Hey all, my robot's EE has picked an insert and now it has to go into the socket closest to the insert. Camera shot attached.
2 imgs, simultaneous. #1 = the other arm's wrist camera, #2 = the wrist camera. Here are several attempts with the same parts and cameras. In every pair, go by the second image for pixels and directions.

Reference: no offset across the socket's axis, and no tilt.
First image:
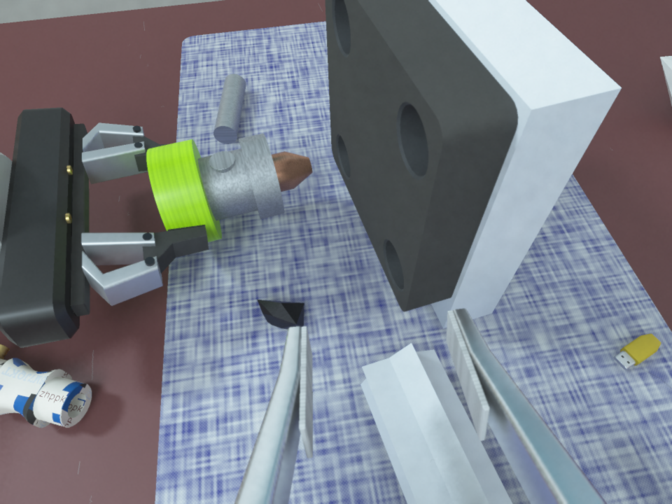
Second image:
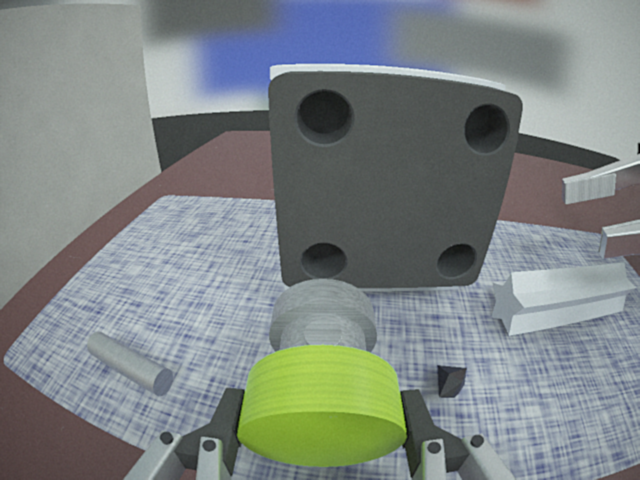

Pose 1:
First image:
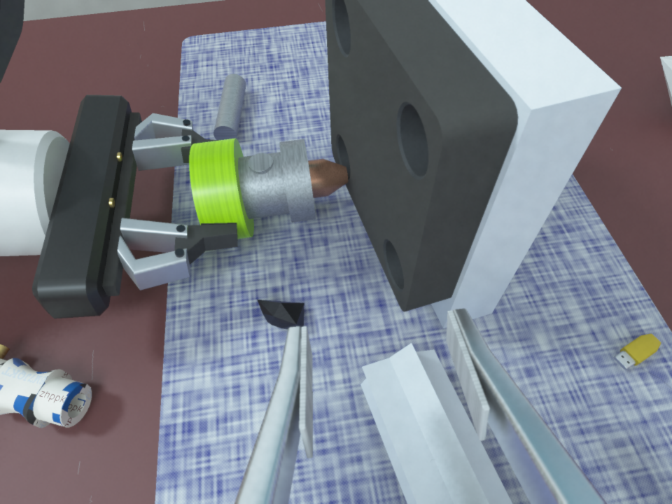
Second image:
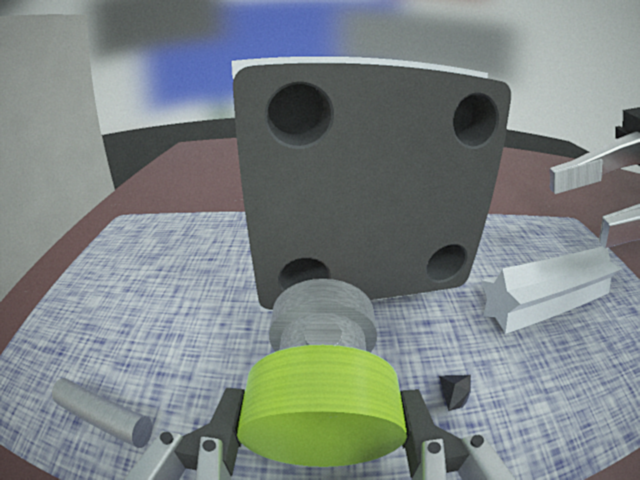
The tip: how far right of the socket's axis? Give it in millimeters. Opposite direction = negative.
8.7
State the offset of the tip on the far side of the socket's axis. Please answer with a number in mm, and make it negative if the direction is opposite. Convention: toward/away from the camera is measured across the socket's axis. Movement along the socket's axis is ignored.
6.3
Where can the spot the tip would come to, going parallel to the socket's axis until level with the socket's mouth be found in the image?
[323, 285]

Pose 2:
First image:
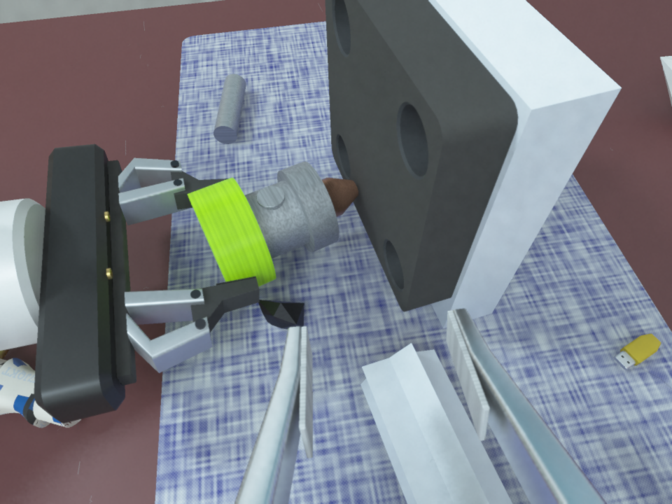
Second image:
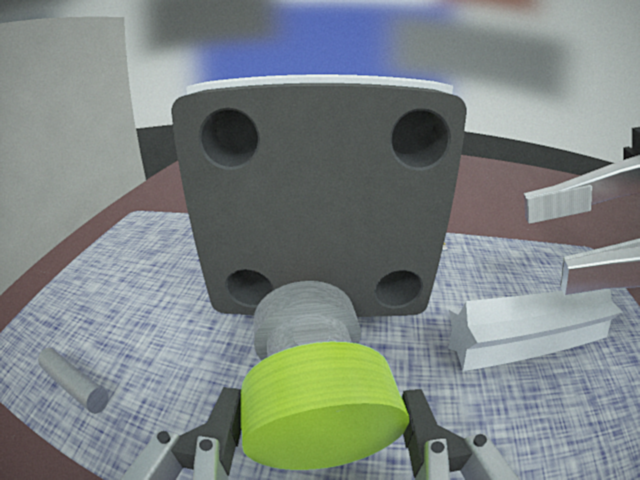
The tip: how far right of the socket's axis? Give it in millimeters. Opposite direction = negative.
25.9
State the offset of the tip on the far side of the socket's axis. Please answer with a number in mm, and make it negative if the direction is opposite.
-8.3
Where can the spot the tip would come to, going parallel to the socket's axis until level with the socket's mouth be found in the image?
[299, 287]

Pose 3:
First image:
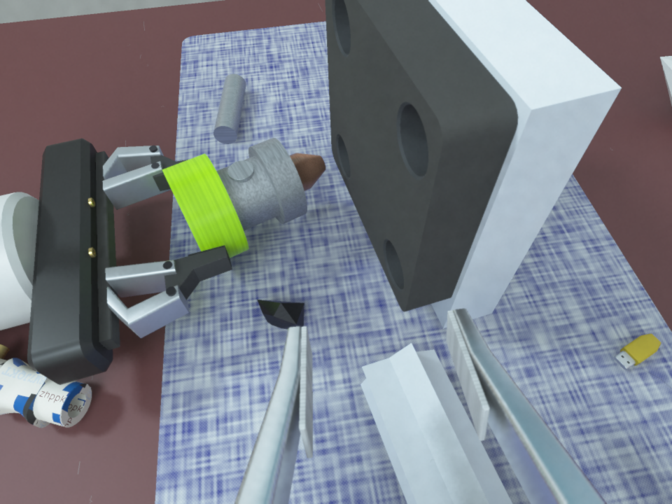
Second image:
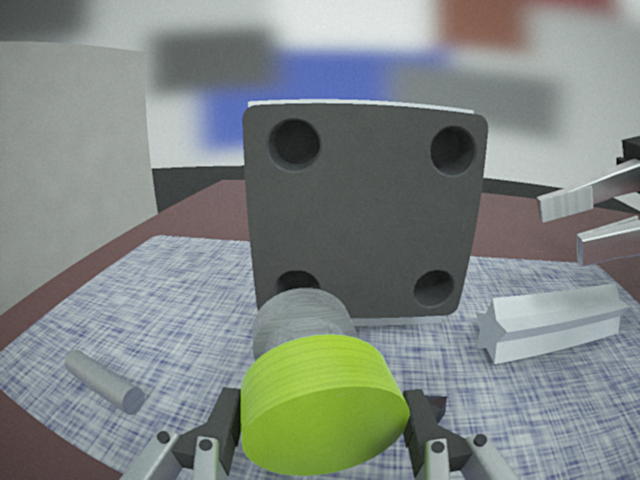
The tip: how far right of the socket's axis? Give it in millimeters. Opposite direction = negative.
0.1
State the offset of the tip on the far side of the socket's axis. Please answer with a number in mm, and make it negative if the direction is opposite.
0.5
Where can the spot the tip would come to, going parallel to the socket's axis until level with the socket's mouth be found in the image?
[297, 291]

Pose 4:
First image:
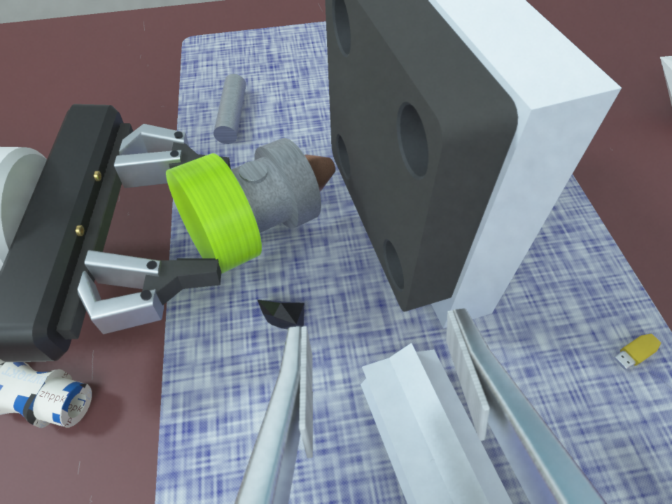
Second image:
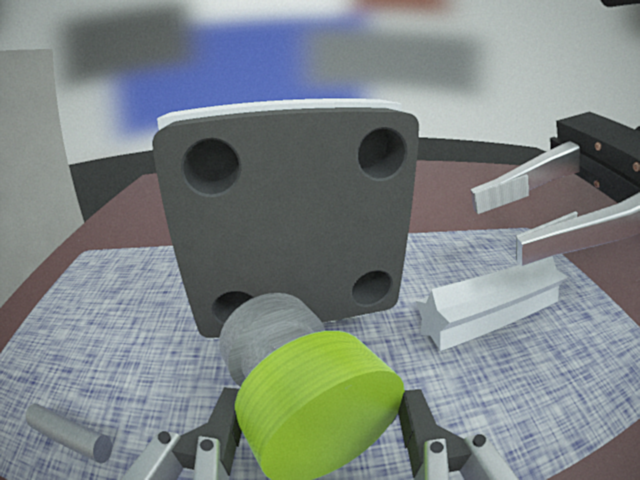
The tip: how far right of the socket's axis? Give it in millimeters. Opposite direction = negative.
8.5
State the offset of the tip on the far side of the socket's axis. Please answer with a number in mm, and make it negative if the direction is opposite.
-6.1
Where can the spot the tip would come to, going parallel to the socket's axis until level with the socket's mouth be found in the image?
[250, 300]

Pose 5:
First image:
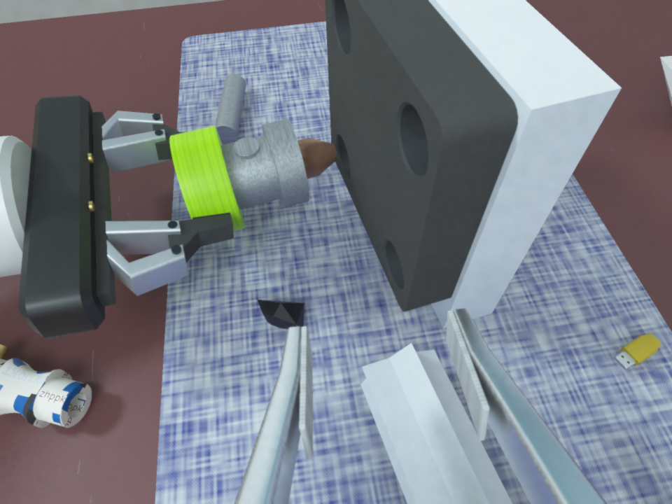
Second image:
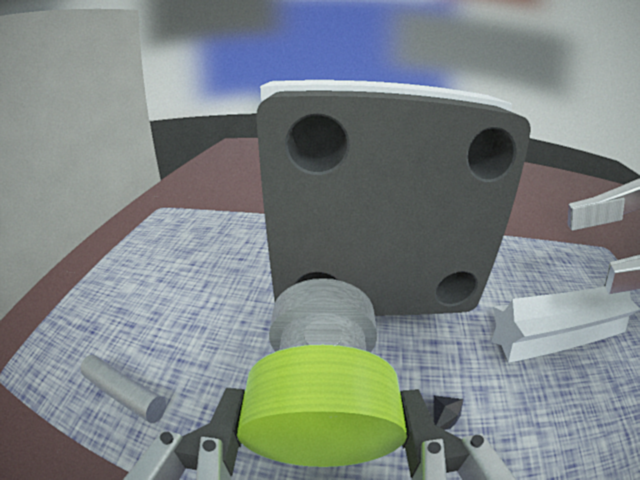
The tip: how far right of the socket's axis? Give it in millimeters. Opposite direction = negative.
2.8
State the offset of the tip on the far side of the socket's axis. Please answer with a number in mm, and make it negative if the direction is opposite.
-8.8
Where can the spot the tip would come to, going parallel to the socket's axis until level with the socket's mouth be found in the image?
[323, 278]
